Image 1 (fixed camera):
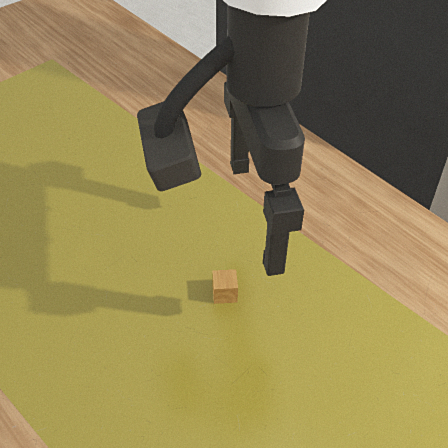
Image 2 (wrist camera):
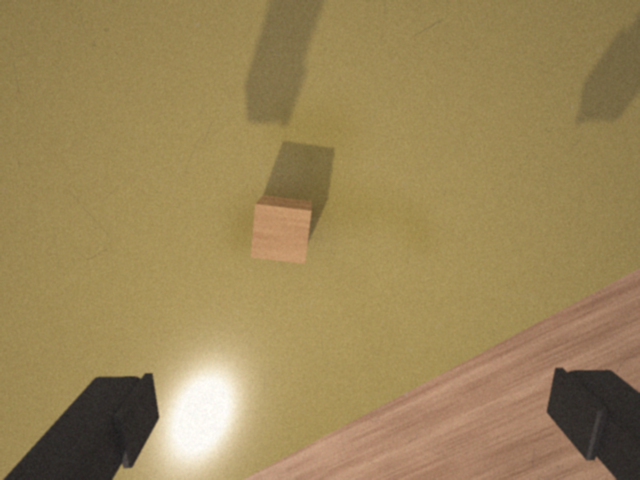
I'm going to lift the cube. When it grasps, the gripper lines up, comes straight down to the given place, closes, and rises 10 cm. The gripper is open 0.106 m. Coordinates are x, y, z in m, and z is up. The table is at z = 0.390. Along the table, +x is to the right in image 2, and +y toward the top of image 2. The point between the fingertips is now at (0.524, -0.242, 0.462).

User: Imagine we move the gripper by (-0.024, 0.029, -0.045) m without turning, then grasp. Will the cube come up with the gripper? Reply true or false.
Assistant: false

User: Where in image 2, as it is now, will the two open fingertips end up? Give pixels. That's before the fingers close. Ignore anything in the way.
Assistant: (131, 242) and (422, 239)

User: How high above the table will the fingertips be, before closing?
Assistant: 0.027 m

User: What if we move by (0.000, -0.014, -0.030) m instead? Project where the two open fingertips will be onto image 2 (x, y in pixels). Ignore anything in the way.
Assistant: (196, 371) and (491, 367)

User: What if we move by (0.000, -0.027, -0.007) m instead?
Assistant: (177, 452) and (520, 447)
